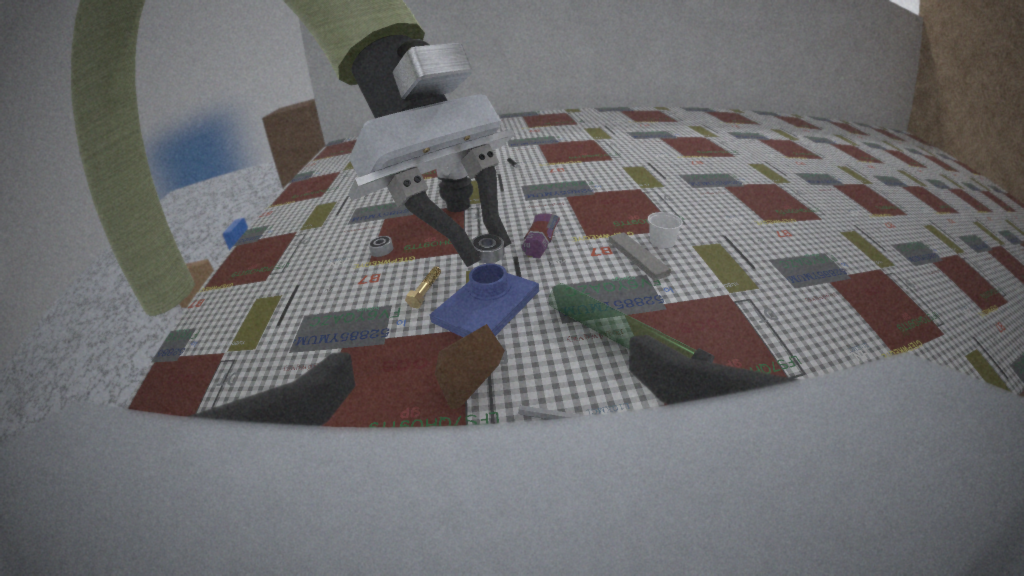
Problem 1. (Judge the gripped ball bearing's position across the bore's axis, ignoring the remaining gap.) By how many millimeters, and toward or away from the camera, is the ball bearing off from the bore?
2.1 mm toward the camera.
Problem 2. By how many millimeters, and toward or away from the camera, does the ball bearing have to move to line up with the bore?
2.1 mm away from the camera.
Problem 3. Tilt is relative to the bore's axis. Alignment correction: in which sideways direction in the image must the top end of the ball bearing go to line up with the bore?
Left
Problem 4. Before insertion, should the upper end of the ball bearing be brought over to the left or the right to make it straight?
left
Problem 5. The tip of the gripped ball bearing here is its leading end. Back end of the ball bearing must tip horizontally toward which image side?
Left
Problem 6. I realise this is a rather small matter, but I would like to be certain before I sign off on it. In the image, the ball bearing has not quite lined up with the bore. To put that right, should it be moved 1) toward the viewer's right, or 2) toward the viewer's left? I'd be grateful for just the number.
2
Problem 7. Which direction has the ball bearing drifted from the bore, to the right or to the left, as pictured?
It has drifted to the right.
